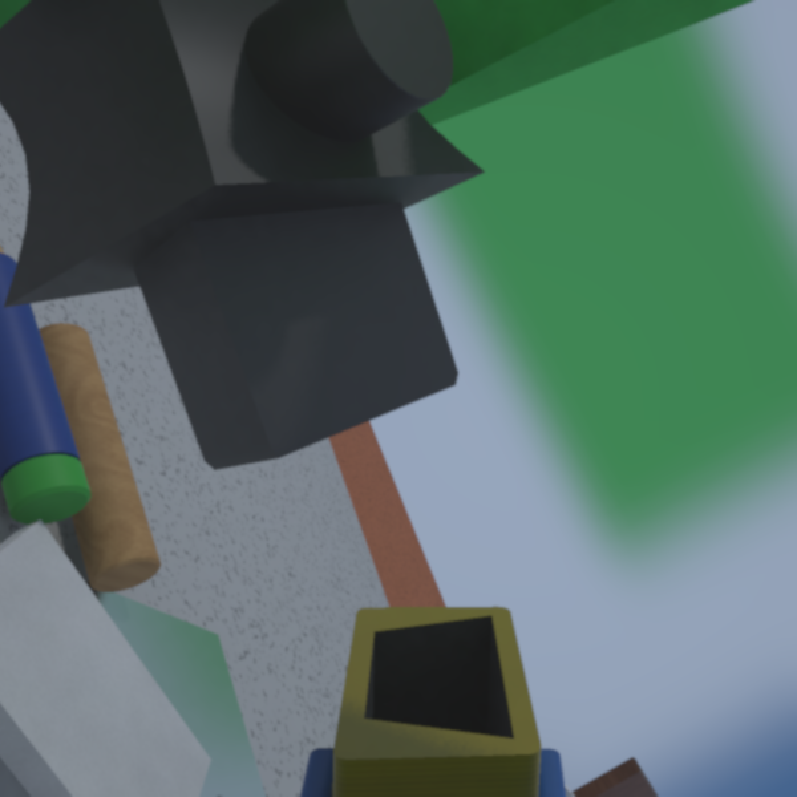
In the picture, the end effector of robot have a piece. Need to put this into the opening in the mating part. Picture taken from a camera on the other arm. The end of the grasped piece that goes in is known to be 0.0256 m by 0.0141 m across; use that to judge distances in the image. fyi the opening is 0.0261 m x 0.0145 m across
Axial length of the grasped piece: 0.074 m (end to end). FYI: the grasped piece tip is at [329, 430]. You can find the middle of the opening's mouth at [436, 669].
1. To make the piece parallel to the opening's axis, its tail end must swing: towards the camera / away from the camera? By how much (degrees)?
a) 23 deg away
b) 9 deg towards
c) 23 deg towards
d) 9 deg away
b
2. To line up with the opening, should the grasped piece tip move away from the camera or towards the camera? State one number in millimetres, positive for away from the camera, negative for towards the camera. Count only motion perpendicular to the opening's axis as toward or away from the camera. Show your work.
Leading end at [329, 430], opening at [436, 669]
Gap along the axis ≈ 28.3 mm
Pushed straight in, it lands at [327, 700]
Its miss has a component of 26.7 px towards the camera
Scale that way ≈ 5.05 px/mm
Offset = 26.7 / 5.05 = 5.3 mm
Answer: 5.3
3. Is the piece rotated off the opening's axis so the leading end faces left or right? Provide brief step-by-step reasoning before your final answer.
Leading end at [329, 430]
30 mm back along its center line: [220, 121]
If it were straight, that would be at [330, 99]
The difference has a component of 117.3 px left
At about 11.55 px/mm, that's 117.3 / 11.55 = 10.2 mm
Its tail end leans asin(10.2 / 30) = 20° that way, so its leading end points right
Answer: right
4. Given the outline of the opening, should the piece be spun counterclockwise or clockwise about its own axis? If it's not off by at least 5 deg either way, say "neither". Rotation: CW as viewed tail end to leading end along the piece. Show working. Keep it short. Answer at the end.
Across its leading end, its midline runs from [228, 471] to [407, 399]
Matched to the opening, that would run from [309, 446] to [343, 418]
So it's rolled about 38° clockwise
Answer: counterclockwise
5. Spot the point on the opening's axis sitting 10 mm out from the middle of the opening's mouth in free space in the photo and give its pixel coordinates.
[439, 584]
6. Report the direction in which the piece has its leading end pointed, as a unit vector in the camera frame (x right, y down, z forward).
[0.31, 0.95, 0.10]
